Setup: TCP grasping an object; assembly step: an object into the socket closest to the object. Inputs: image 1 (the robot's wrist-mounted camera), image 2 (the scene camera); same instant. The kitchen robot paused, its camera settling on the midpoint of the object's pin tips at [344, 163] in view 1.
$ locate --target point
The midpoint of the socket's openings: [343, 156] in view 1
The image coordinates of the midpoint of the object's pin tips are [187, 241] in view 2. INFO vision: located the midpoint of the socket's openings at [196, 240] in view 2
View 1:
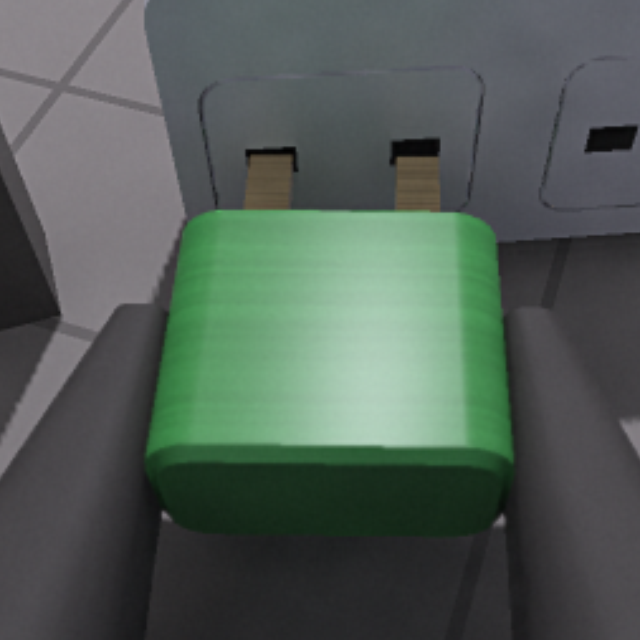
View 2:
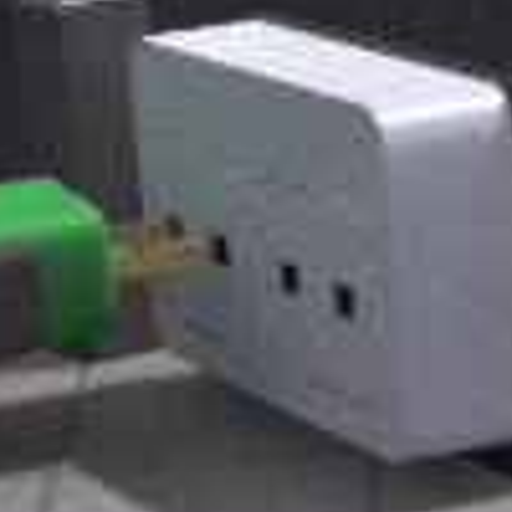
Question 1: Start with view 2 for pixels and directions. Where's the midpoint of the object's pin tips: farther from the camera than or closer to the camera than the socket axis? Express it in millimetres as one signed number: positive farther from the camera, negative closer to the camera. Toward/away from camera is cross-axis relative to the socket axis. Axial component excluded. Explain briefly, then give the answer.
View 2: tip at [187, 241], socket at [196, 240]
View 1: tip at [344, 163], socket at [343, 156]
Let g be the gap along the axis, d the offset away from view 2's camera, and s the offset downward in view 2
s ≈ -0.2 mm
In view 2 it looks 1.6 mm out along the axis: 0.94 g + 0.35 d = 1.6
In view 1 it looks 0.0 mm across the axis (right is positive): -0.99 d + 0.14 s = 0.0
Solving: g = 1.7 mm, d = 0.0 mm
Final answer: 0.0
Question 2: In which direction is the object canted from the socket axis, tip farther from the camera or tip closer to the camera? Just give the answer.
Closer
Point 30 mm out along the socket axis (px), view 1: [361, 314]
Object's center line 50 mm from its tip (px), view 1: [332, 458]
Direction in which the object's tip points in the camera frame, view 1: [0.01, -0.81, 0.58]
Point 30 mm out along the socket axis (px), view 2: [35, 267]
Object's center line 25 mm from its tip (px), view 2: [48, 260]
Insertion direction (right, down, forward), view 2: [0.92, -0.21, 0.33]
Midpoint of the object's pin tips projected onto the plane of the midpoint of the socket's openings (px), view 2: [196, 239]
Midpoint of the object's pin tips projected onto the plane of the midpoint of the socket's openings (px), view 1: [343, 155]
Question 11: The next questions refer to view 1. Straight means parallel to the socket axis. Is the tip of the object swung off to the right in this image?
Yes.
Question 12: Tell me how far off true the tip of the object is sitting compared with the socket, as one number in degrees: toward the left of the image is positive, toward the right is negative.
-6°
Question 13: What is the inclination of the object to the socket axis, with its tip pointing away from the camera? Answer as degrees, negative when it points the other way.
1
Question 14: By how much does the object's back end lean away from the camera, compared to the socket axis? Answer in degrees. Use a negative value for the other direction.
-1
